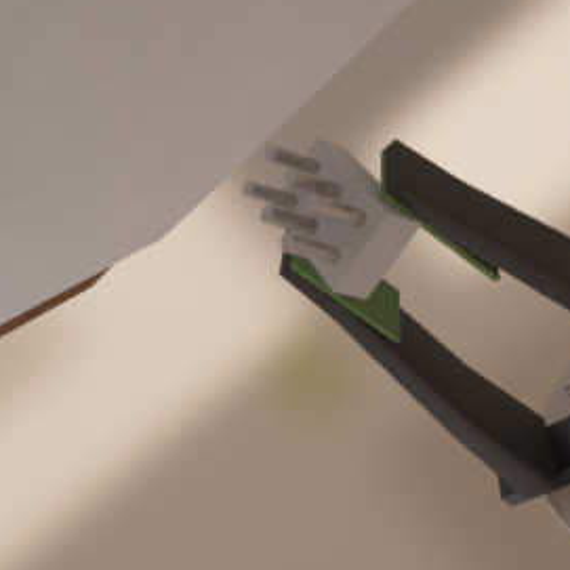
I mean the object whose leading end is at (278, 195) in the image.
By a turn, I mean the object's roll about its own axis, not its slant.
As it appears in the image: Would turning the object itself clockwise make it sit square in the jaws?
Yes
